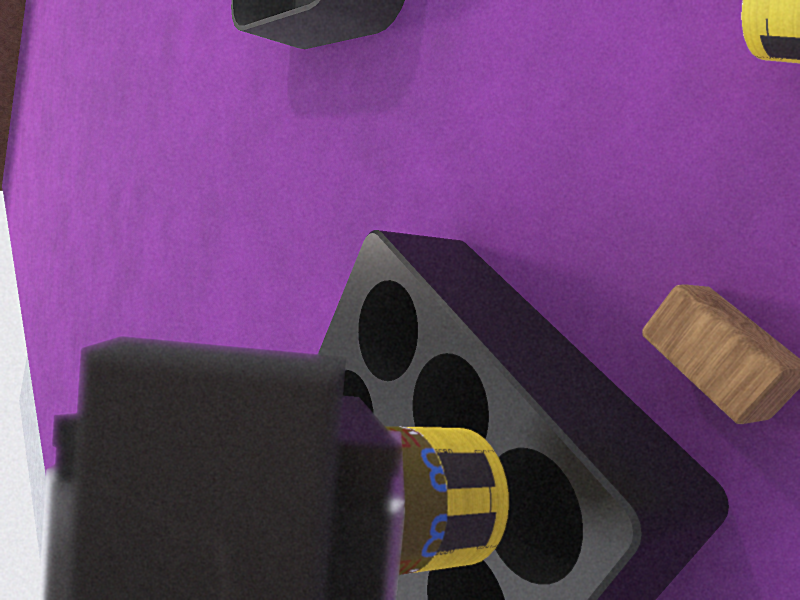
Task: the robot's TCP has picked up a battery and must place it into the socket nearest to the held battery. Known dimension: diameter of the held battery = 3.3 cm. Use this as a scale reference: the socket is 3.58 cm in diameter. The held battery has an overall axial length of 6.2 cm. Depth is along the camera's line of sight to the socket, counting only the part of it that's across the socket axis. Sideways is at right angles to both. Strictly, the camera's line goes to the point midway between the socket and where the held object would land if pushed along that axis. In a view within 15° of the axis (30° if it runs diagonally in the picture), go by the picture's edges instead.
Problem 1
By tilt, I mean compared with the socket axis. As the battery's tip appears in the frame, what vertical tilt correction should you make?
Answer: Tip tilted up

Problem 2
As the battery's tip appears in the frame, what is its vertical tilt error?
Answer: Tip tilted down

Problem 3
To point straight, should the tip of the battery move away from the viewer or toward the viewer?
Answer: toward

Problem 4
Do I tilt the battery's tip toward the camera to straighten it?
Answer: Yes.

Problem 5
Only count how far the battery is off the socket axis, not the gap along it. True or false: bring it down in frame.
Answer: True
